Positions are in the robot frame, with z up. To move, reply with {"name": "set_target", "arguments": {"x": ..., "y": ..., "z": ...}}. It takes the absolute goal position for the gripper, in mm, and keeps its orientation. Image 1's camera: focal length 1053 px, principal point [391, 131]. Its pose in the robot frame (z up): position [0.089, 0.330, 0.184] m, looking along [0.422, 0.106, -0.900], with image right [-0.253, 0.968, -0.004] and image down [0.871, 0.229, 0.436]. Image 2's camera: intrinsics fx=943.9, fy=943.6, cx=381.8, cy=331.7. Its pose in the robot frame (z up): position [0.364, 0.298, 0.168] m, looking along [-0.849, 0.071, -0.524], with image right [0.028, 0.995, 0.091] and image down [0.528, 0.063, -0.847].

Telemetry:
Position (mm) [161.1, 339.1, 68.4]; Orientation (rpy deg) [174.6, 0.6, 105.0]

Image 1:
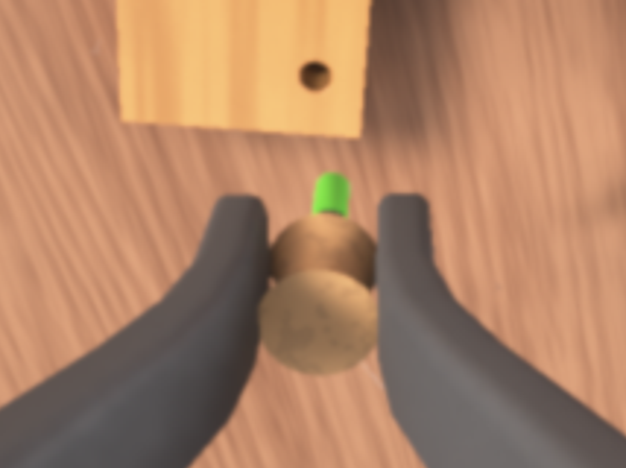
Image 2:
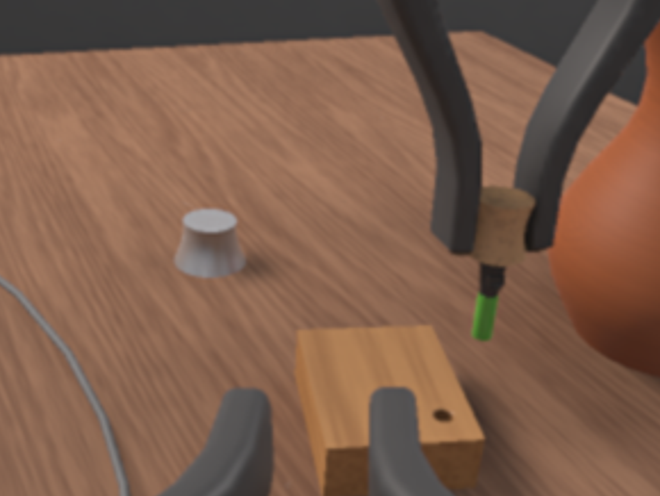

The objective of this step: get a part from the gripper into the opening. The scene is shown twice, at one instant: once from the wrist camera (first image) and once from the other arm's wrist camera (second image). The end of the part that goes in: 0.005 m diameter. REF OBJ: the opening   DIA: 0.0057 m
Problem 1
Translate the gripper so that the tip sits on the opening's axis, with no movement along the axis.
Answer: {"name": "set_target", "arguments": {"x": 156.6, "y": 333.4, "z": 68.4}}
